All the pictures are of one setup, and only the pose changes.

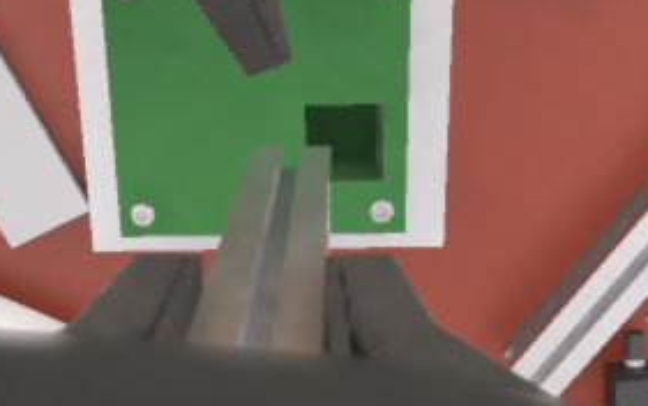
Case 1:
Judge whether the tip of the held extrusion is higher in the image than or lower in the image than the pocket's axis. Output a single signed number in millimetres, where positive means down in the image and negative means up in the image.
3
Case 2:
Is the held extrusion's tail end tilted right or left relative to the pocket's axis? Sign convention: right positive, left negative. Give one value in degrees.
-2
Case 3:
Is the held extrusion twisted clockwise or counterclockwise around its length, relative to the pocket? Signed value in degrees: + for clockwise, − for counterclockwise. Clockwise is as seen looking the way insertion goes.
1
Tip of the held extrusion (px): (291, 184)
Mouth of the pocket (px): (344, 143)
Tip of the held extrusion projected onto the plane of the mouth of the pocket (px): (292, 156)

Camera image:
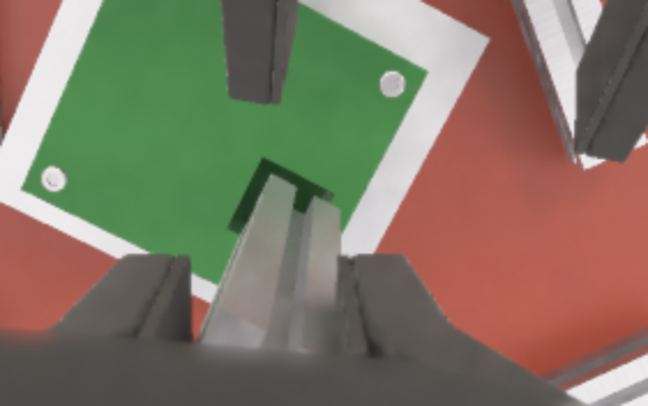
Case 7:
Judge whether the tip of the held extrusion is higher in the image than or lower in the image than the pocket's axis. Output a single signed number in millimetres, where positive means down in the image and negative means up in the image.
1
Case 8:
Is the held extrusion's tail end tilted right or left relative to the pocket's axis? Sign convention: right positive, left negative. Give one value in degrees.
-2
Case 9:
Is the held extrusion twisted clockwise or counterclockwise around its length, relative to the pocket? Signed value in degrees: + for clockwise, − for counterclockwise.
0
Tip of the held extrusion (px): (288, 225)
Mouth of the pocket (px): (280, 211)
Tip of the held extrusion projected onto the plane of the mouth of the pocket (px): (288, 214)

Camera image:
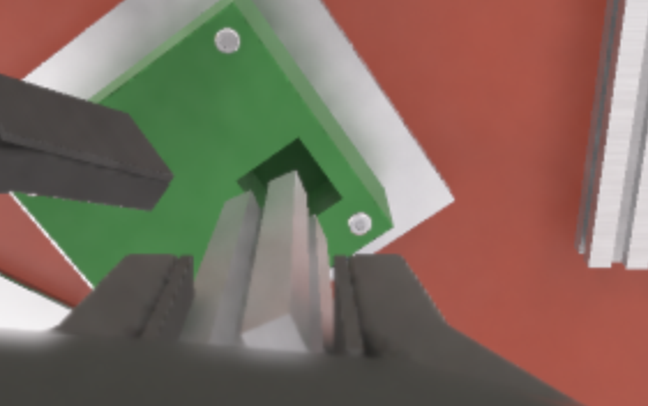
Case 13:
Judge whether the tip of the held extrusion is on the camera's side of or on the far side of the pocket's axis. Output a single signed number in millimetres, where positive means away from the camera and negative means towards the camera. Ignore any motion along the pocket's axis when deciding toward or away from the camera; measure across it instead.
-1
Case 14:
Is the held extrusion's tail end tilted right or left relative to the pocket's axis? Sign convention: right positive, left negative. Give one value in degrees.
0
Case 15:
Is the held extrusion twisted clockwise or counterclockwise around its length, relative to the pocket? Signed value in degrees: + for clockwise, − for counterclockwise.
11
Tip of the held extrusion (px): (276, 220)
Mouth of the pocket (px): (289, 189)
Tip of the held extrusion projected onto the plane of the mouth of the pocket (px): (278, 186)

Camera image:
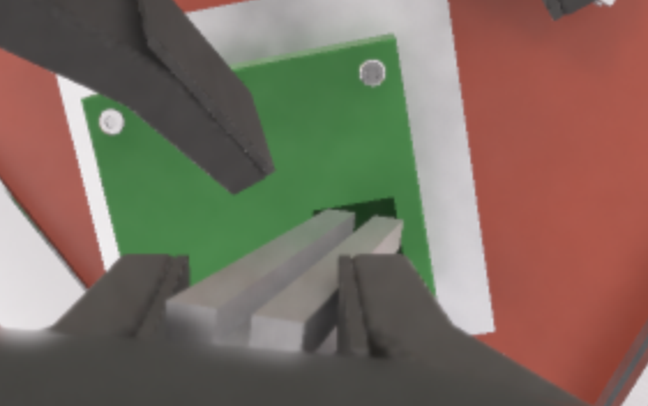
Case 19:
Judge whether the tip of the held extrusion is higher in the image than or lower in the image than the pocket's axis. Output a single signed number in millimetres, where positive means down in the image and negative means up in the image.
0
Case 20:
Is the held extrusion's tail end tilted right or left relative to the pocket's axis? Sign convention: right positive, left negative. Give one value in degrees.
-8
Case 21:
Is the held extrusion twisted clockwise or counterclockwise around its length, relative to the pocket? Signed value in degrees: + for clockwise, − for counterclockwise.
17
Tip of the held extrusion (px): (360, 252)
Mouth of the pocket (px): (359, 243)
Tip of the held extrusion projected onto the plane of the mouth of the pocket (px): (360, 243)

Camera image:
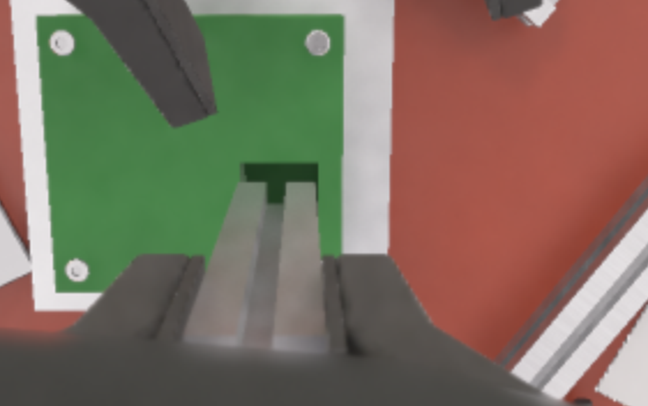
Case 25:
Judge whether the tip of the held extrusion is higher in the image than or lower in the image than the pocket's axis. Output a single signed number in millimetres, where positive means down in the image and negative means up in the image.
0
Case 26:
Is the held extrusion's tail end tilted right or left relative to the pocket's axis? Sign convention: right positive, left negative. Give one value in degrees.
0
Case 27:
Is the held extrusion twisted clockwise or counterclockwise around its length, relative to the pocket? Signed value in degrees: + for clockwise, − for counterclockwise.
0
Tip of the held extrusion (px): (276, 220)
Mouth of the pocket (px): (279, 201)
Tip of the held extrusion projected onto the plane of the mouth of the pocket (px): (279, 201)

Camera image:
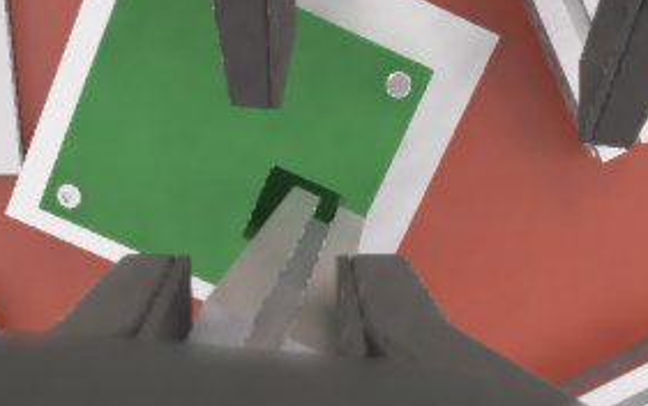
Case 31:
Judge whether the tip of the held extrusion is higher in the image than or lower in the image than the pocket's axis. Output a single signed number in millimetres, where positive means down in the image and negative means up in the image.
2
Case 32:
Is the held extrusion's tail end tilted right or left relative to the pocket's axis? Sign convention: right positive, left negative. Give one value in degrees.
-3
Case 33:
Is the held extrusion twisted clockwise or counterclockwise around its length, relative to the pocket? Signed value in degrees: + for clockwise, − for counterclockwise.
0
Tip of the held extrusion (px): (314, 236)
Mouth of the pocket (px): (293, 217)
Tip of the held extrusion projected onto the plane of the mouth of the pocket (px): (316, 226)

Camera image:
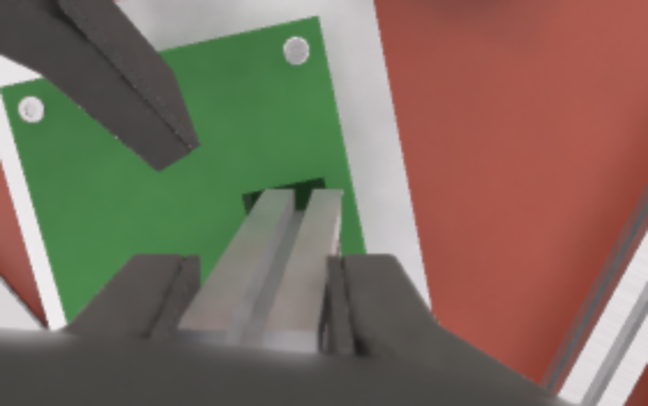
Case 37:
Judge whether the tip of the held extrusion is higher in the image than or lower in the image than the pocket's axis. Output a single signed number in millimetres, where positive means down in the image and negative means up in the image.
0
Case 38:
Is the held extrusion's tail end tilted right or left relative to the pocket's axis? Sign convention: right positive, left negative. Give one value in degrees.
-3
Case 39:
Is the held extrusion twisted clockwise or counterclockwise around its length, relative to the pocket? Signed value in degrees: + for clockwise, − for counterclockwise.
12
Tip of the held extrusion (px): (303, 227)
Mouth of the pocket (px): (291, 226)
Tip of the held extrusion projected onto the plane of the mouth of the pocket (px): (303, 224)
